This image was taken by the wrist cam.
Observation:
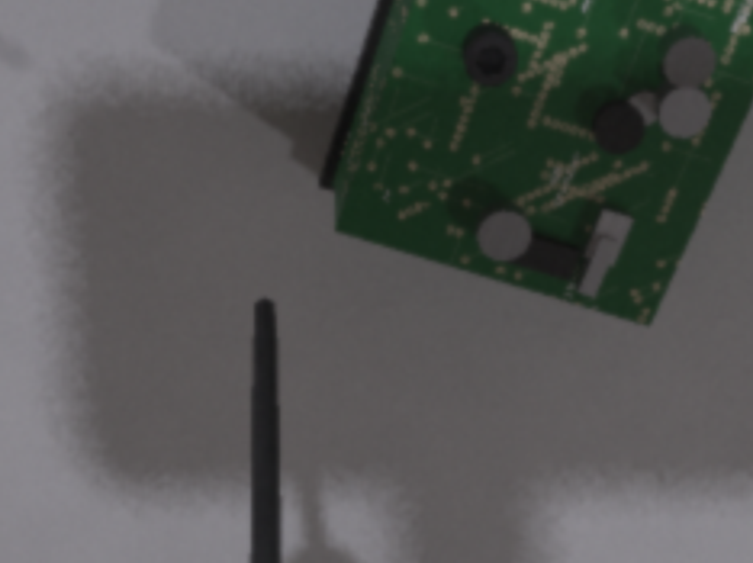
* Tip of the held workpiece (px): (264, 307)
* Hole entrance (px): (491, 61)
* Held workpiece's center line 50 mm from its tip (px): (265, 504)
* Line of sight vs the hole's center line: 18 deg
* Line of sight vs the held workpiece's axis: 25 deg
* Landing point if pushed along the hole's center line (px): (265, 303)

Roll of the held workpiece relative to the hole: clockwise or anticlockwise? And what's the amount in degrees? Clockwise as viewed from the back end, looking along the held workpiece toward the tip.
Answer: Unclear from this view: somewhere between 12 deg anticlockwise and 41 deg anticlockwise. A closer look or another angle would help.

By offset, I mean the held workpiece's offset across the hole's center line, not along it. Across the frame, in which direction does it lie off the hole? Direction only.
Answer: left

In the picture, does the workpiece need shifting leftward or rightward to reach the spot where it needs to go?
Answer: It needs shifting rightward.

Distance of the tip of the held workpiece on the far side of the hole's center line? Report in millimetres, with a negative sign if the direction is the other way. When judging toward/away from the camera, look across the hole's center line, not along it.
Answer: 30.4

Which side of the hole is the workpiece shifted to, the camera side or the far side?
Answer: The far side, 30.4 mm.

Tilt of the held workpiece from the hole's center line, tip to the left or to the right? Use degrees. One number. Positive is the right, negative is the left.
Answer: -2

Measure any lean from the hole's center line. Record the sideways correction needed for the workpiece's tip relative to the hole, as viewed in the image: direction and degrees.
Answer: Right, 2°
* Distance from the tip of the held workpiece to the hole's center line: 43.2 mm
